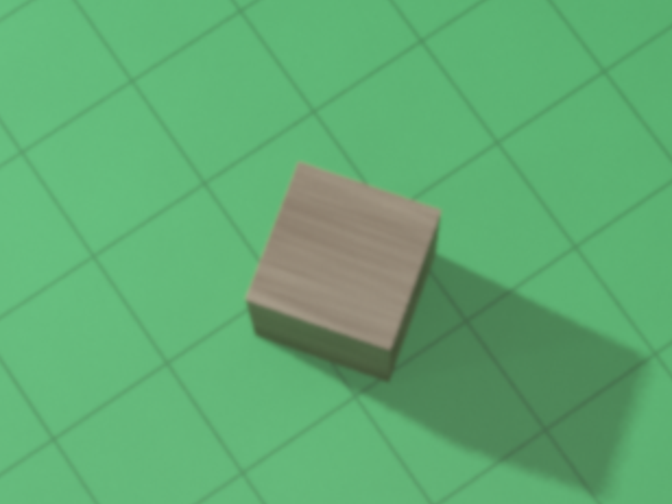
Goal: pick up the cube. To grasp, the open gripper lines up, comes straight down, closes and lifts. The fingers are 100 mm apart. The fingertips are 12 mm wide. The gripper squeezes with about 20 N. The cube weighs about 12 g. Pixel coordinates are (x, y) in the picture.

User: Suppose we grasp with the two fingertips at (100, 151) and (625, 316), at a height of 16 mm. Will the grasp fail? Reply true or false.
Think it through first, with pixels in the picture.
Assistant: Way in: clear.
The fingers overlap it by 11 mm from their tips.
Width at the pads: 26 mm
Once gripped, the pads press on it head-on.
Weight: about 12 g
Center of mass: (344, 275), 9 mm horizontally from the middle of where it's gripped
The pads can hold that.
Answer: false
